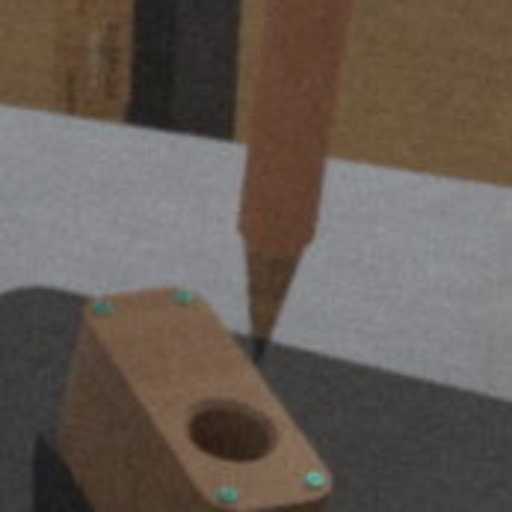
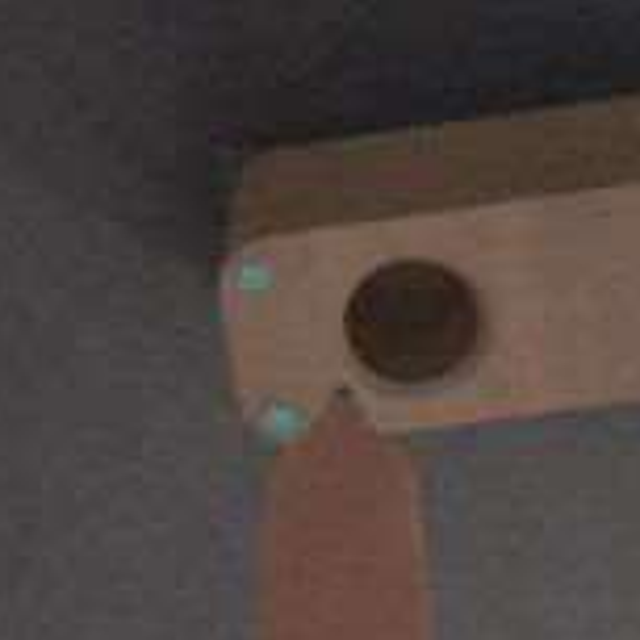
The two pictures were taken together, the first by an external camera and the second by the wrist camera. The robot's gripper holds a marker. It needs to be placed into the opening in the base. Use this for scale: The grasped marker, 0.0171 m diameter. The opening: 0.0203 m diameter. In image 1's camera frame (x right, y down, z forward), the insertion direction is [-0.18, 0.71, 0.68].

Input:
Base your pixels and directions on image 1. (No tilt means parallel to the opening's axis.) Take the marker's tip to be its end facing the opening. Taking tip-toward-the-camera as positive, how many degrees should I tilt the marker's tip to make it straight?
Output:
2 degrees
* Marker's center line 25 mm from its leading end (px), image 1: [269, 273]
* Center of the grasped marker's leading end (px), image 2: [343, 389]
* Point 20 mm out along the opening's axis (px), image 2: [416, 383]
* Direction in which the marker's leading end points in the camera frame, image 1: [-0.08, 0.70, 0.71]
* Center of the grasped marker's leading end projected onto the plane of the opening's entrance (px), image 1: [231, 458]
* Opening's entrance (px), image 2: [412, 327]
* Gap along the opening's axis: 29 mm

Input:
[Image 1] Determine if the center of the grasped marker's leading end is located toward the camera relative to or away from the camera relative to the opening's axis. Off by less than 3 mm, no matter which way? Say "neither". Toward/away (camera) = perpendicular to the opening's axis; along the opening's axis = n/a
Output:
Toward

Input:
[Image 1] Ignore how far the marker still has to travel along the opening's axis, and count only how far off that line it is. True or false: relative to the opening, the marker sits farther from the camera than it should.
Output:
False

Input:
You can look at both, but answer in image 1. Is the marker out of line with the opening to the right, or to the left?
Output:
right

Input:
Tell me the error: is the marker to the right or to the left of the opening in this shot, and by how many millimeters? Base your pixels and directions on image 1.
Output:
To the right, 2 millimeters
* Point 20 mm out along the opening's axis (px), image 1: [247, 363]
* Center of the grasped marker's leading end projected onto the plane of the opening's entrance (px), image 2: [343, 308]

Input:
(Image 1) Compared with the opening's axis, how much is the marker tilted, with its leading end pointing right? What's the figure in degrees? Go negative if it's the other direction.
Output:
5

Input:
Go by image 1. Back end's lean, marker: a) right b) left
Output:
b
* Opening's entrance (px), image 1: [230, 430]
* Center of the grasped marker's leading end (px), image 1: [256, 362]
